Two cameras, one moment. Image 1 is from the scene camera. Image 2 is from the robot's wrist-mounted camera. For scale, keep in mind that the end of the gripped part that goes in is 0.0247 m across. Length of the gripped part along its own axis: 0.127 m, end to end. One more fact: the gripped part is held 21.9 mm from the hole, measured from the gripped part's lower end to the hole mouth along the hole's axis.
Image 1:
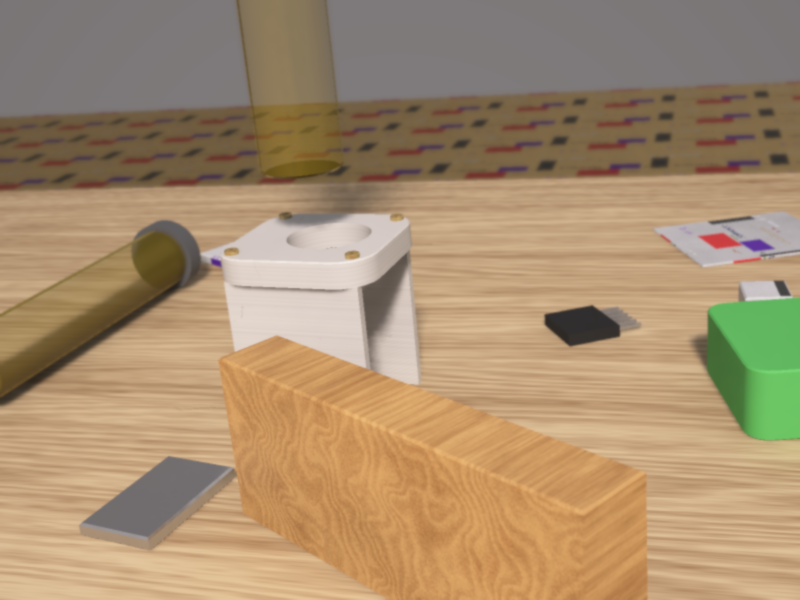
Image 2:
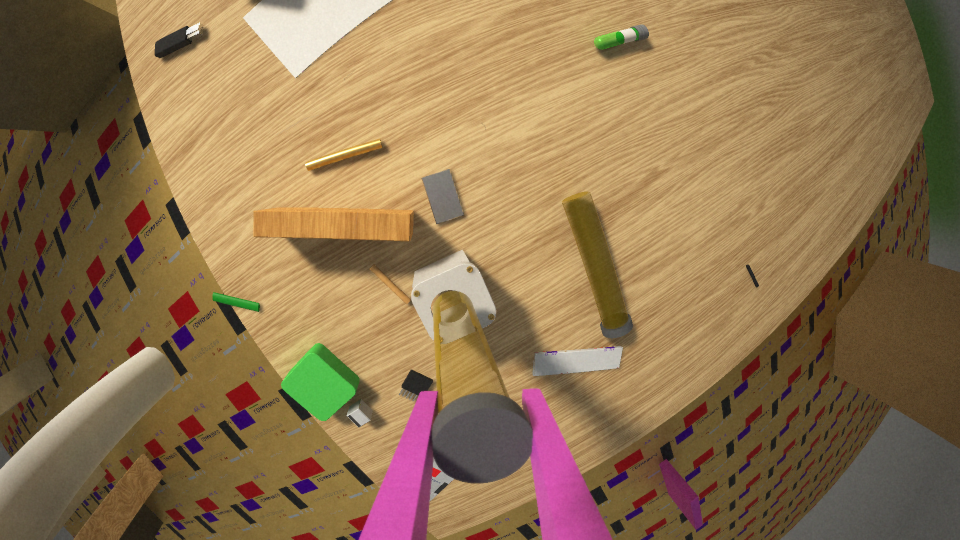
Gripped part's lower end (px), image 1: [302, 169]
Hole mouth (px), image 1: [328, 235]
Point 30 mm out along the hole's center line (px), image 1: [317, 137]
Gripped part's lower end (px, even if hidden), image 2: [453, 309]
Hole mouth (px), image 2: [449, 308]
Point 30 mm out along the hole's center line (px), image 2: [453, 324]
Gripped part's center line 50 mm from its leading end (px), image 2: [460, 343]
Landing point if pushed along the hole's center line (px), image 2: [450, 299]
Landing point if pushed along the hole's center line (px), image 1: [311, 241]

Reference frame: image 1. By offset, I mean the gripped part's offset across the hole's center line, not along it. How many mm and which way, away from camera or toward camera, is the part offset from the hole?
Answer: 4 mm toward the camera.

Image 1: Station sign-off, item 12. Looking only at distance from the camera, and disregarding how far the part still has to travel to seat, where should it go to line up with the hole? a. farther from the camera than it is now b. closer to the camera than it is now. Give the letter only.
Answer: a

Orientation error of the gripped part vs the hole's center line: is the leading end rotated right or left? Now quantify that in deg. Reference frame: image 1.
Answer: 0°

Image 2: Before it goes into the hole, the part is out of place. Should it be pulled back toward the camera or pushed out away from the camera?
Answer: Pushed out

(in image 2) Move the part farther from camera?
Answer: Yes
